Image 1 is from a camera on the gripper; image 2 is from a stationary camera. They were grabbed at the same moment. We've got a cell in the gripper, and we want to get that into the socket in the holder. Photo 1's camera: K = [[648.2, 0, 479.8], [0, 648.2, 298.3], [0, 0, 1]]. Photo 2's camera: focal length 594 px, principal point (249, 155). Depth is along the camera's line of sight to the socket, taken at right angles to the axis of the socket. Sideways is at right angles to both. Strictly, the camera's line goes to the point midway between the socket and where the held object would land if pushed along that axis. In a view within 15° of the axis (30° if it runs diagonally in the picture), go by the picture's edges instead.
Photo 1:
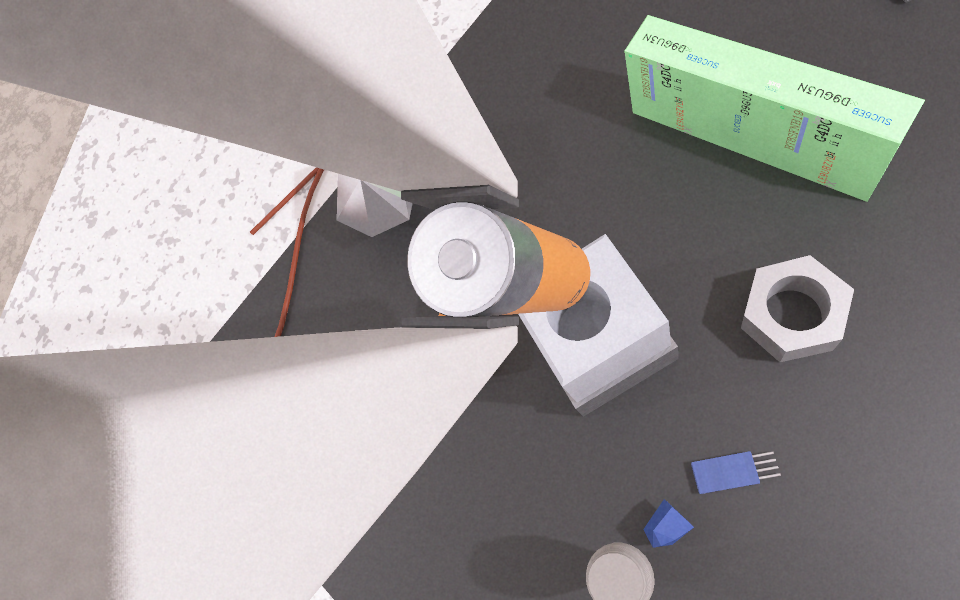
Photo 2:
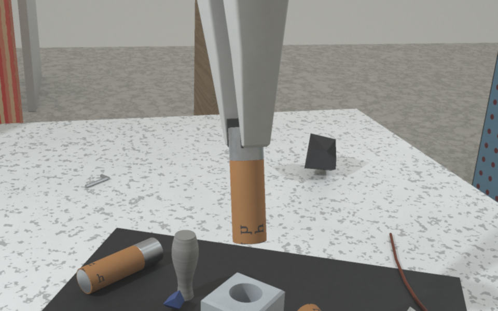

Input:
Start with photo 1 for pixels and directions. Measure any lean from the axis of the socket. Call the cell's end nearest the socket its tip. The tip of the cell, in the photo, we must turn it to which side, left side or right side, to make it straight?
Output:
left

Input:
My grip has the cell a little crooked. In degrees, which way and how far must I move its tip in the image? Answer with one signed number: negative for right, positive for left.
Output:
11°

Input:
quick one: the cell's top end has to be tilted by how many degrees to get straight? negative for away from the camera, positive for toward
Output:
-15°

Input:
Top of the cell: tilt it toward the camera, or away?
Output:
Away

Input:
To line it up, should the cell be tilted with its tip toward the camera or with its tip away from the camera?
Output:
Tilt it 15° with its tip toward the camera.

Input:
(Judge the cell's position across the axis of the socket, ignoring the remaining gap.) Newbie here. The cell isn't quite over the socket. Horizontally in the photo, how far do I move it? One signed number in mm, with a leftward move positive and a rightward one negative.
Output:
-1.4 mm

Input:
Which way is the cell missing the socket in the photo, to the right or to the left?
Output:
It's missing it to the left.

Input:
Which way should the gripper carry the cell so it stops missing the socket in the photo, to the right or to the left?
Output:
It should carry it to the right.
